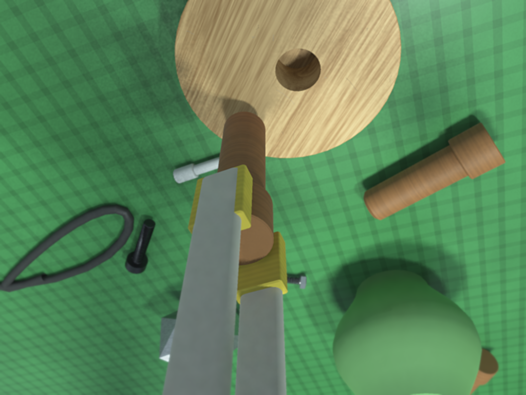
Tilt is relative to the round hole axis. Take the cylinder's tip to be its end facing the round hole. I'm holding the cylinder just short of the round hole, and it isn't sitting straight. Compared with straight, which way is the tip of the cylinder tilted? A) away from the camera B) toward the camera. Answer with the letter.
A
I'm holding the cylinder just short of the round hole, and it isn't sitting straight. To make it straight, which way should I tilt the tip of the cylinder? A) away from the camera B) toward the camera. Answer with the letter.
B
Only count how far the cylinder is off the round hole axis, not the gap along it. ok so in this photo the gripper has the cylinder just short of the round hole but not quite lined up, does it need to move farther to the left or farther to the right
farther to the right
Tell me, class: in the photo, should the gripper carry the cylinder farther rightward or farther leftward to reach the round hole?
It should carry it farther rightward.
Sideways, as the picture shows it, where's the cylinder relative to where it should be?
Too far left
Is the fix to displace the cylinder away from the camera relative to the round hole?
No
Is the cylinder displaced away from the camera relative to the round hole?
Yes
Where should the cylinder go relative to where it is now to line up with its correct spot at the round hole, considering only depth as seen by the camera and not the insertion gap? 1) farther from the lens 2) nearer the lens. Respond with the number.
2
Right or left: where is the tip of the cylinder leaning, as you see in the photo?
left
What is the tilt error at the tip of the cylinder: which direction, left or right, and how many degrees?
Left, 2°
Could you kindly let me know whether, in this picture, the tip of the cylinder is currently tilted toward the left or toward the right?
The tip is tilted toward the left.
